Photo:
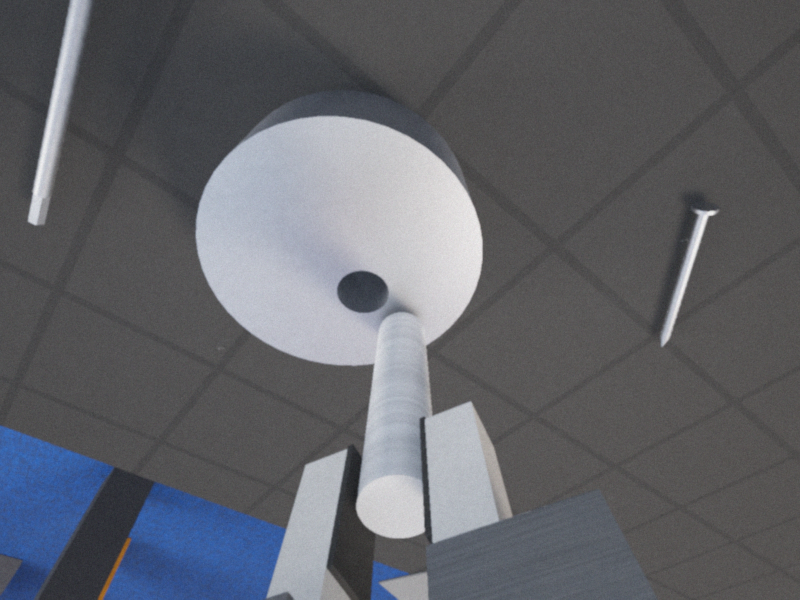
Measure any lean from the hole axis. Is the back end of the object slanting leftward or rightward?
It slants leftward.

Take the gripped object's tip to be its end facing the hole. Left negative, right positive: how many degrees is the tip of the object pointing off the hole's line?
2°

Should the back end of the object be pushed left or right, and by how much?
Right, 2°

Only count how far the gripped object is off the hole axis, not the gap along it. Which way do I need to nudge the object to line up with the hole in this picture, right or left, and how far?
Left, 11 mm

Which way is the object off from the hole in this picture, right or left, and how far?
Right, 11 mm

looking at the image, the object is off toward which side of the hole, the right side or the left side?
the right side

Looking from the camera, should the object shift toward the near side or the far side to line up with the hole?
Near side

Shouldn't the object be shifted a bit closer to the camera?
Yes

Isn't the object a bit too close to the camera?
No

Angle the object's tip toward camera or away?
toward

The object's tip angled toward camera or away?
away

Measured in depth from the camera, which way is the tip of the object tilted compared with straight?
Away from the camera
